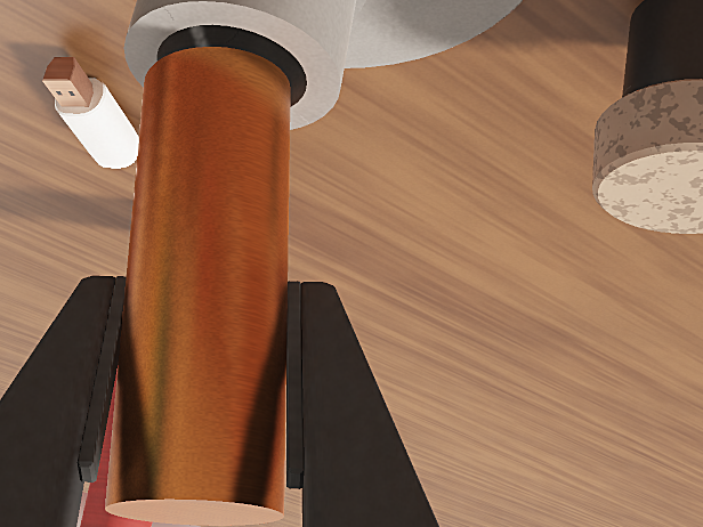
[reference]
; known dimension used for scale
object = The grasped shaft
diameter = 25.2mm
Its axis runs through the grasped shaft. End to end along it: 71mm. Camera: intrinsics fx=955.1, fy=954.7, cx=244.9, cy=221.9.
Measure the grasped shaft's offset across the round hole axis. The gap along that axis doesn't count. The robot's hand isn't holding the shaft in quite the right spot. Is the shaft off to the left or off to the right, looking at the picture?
It's off to the left.
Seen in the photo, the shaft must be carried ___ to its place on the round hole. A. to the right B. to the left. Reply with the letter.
A
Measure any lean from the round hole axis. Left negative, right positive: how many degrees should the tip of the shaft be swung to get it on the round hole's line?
9°
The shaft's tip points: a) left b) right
a
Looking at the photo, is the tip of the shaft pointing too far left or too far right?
It's pointing too far left.
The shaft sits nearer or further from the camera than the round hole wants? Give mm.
Further, 2.7 mm.
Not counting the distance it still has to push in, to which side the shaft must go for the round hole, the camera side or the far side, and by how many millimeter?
To the camera side, 2.7 mm.
